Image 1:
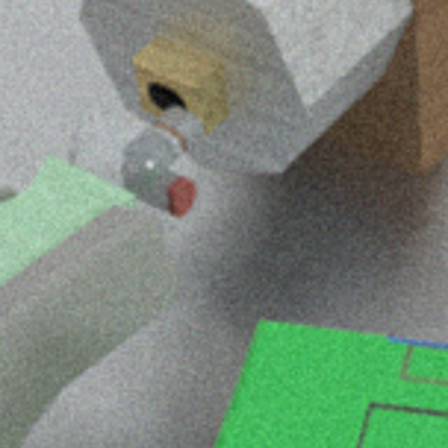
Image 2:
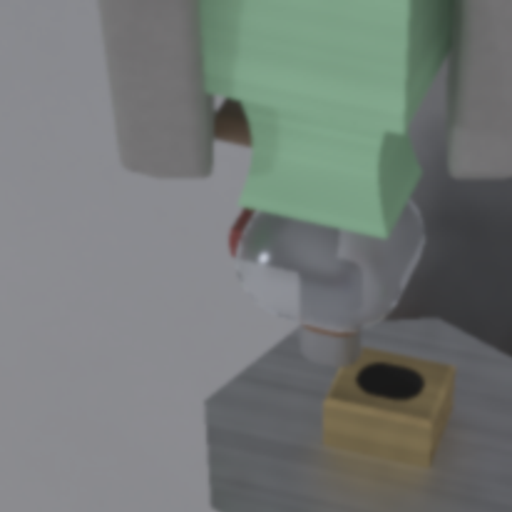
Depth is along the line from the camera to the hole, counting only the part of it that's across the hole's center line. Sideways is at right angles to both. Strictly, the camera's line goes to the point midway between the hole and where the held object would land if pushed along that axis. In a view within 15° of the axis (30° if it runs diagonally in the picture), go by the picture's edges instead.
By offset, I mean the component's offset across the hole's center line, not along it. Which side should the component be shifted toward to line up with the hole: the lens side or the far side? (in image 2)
the lens side

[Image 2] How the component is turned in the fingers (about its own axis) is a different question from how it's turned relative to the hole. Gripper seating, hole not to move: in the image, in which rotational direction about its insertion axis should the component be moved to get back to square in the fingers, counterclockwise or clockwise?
Counterclockwise

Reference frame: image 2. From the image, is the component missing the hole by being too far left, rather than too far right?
Yes

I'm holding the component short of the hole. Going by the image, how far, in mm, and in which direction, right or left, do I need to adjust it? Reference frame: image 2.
4.7 mm, right

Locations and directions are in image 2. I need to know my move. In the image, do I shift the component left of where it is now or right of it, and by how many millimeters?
Right of it, 4.7 mm
